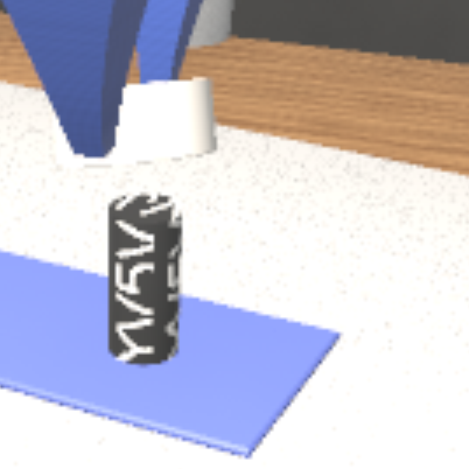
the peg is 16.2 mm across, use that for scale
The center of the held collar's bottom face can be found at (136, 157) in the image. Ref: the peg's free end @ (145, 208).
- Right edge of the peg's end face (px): (182, 208)
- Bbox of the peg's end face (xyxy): [108, 193, 182, 223]
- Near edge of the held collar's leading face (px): (133, 163)
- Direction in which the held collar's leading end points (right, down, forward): [0.08, 0.99, 0.11]
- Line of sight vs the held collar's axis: 86°
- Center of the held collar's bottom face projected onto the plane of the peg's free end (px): (134, 279)
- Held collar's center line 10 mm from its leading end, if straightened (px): (137, 107)
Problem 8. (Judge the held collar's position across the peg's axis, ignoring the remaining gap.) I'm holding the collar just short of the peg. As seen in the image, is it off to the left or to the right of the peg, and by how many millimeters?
To the left, 2 mm
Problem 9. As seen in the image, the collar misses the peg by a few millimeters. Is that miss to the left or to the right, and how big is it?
To the left, 2 mm
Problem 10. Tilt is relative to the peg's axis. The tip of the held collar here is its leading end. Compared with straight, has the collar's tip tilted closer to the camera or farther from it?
Closer to the camera.
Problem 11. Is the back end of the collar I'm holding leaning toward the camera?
No.
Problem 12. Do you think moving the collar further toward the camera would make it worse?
Yes
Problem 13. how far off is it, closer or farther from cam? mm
closer, 34 mm
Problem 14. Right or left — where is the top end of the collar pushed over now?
It is pushed over to the left.
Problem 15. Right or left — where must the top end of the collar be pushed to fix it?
It must be pushed to the right.
